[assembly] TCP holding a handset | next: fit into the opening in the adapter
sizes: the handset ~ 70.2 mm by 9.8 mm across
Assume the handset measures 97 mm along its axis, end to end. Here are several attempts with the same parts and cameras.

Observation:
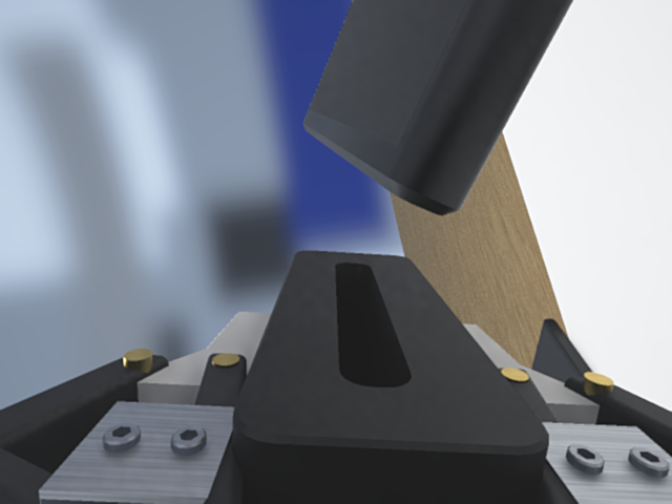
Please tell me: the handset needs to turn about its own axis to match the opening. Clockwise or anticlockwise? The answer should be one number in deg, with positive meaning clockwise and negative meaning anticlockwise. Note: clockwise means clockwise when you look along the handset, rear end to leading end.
+15
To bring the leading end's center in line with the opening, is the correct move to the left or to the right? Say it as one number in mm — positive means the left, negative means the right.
-4
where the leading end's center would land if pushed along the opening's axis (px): (338, 313)

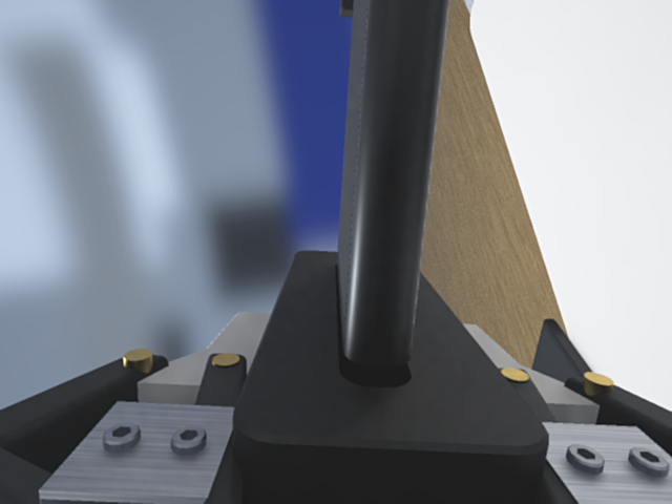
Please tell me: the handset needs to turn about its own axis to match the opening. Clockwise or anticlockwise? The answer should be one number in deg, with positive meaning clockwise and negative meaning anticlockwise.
0
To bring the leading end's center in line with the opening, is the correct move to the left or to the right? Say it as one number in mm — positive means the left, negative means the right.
0
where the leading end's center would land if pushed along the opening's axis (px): (360, 301)

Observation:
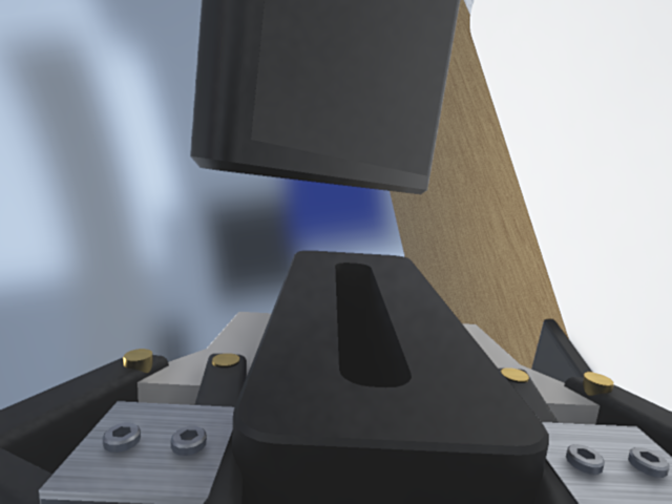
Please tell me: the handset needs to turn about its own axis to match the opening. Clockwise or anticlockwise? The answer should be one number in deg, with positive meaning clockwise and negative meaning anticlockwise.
-38
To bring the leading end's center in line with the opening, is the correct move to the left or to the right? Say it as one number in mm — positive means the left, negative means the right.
-6
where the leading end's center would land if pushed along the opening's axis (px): (334, 298)
